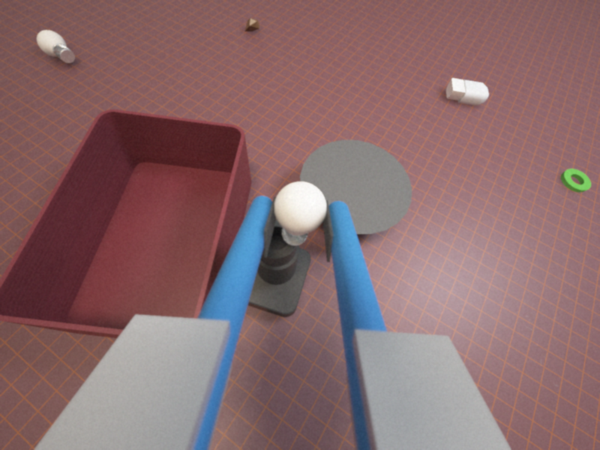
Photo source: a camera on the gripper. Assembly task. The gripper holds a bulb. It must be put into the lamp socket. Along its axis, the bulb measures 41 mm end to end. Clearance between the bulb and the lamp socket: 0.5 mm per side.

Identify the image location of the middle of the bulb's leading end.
(294, 234)
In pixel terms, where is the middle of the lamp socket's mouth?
(276, 237)
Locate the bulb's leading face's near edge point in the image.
(294, 245)
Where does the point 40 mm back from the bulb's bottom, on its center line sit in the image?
(303, 195)
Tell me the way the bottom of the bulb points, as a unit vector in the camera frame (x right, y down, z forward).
[-0.11, 0.44, 0.89]
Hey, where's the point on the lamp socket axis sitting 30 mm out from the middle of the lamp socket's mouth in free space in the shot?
(275, 212)
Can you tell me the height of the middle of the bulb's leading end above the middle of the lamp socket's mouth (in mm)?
7.8 mm
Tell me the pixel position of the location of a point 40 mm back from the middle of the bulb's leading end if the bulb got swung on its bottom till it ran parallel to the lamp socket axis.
(299, 195)
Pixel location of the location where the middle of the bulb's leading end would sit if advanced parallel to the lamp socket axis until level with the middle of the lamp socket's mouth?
(293, 240)
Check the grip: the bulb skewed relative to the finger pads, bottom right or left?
left
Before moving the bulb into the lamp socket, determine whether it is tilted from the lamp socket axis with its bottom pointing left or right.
left
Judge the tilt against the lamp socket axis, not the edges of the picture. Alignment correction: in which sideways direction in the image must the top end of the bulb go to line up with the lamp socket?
Left
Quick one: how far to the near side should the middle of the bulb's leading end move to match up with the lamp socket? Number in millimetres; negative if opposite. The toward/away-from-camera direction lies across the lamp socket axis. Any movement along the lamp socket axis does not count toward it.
-0.8
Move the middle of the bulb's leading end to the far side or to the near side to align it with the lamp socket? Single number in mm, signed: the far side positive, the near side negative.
0.8
